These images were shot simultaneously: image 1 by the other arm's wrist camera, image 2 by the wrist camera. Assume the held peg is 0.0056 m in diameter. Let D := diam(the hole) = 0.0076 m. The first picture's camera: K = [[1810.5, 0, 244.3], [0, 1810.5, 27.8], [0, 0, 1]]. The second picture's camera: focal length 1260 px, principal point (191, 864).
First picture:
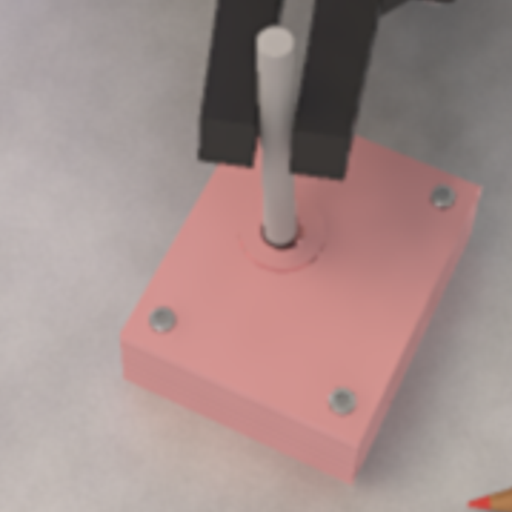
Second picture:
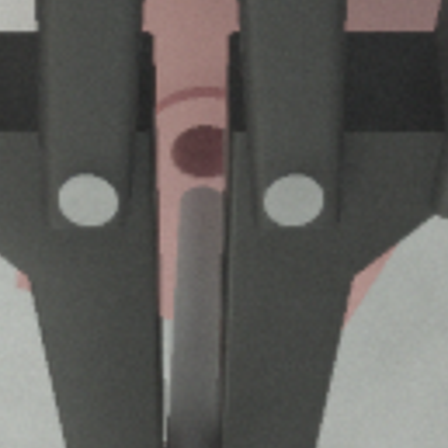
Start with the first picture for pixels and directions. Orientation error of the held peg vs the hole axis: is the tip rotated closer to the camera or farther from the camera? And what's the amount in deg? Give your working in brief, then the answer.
If it were straight, the held peg would be seen about 30° from end-on
It's seen about 31° from end-on
Its back end leans 31 - 30 = 1° farther from the camera, so its tip points closer to the camera
Answer: closer, 1°

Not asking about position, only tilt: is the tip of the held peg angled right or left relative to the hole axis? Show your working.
Tip at (279, 230)
50 mm back along its center line: (275, 64)
If it were straight, that would be at (289, 69)
The difference has a component of 14.1 px left
At about 6.48 px/mm, that's 14.1 / 6.48 = 2.2 mm
Its back end leans asin(2.2 / 50) = 3° that way, so its tip points right
Answer: right

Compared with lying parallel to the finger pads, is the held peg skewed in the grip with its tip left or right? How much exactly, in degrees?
right, 2°

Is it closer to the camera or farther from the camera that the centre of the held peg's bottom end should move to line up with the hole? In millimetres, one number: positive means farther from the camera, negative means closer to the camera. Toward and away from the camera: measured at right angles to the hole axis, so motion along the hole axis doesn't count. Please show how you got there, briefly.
The first picture: tip at (279, 230), hole at (282, 230)
The second picture: tip at (203, 204), hole at (205, 153)
Let g be the gap along the axis, d the offset away from the first picture's camera, and s the offset to the right in the first picture
s ≈ -0.5 mm
In the first picture it looks -0.1 mm out along the axis: 0.5 g + 0.87 d = -0.1
In the second picture it looks 5.1 mm out along the axis: 0.72 g - 0.69 d - 0.05 s = 5.1
Solving: g = 4.5 mm, d = -2.7 mm
Answer: 2.7

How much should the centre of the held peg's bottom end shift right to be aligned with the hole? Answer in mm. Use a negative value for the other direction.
0.5
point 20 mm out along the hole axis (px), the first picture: (286, 172)
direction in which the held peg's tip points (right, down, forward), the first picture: [0.03, 0.60, 0.80]
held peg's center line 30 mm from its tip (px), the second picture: (192, 429)
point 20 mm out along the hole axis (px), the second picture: (205, 302)
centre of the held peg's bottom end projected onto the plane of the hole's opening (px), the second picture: (202, 172)
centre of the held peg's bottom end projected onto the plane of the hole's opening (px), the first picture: (279, 243)

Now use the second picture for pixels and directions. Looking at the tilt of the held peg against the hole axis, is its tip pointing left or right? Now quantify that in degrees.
right, 3°
